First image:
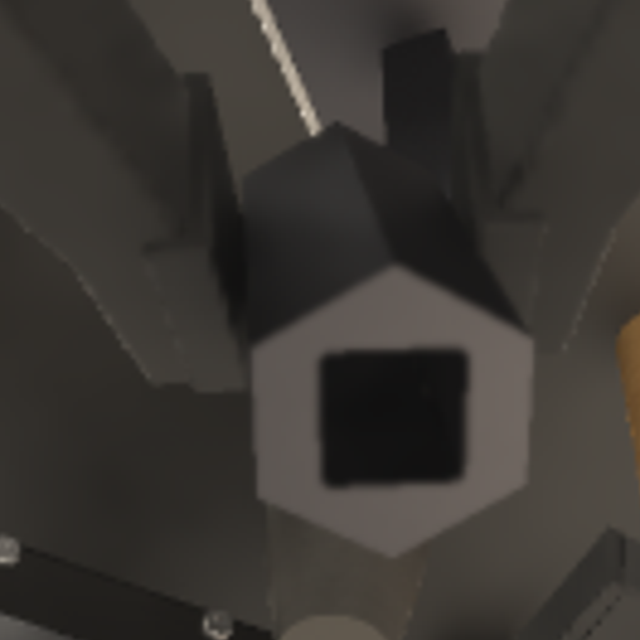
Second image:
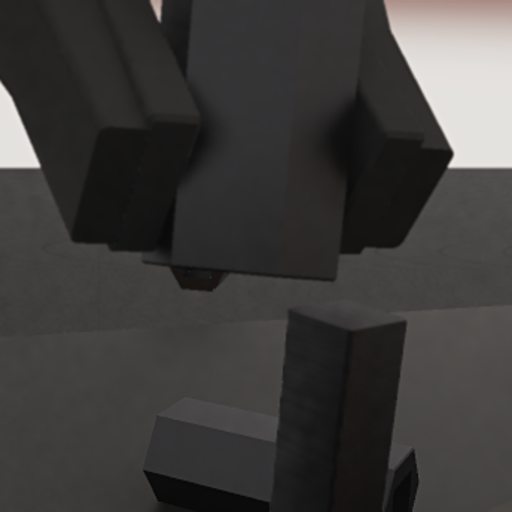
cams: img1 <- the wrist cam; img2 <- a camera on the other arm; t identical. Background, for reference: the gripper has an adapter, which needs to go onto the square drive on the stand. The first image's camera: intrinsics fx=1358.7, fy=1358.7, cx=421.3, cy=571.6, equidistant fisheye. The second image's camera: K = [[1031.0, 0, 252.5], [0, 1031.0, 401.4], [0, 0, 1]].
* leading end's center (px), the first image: (336, 225)
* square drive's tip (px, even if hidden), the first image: (447, 252)
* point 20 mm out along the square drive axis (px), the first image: (460, 355)
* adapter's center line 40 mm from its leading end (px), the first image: (381, 377)
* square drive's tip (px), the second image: (347, 314)
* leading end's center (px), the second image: (237, 272)
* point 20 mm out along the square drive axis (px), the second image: (369, 122)
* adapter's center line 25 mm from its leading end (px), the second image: (259, 28)
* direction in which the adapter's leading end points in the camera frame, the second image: [-0.09, 0.99, 0.13]
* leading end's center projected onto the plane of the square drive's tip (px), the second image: (235, 304)
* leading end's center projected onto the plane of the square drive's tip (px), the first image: (337, 210)
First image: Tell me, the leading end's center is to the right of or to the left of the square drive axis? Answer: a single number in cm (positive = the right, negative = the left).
-1.1
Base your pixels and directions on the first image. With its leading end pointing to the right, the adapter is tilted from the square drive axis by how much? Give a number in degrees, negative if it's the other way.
-6
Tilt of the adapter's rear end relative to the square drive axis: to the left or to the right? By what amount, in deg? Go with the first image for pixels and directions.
right, 6°
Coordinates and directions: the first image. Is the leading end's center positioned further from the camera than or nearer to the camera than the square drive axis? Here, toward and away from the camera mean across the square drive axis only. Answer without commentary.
nearer
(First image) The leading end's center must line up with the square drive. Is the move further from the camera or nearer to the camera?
further
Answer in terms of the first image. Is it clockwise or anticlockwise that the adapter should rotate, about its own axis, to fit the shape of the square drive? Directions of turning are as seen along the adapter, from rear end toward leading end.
anticlockwise
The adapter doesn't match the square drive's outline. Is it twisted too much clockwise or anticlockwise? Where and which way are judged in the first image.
clockwise
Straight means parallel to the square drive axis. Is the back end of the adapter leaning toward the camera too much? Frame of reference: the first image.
Yes
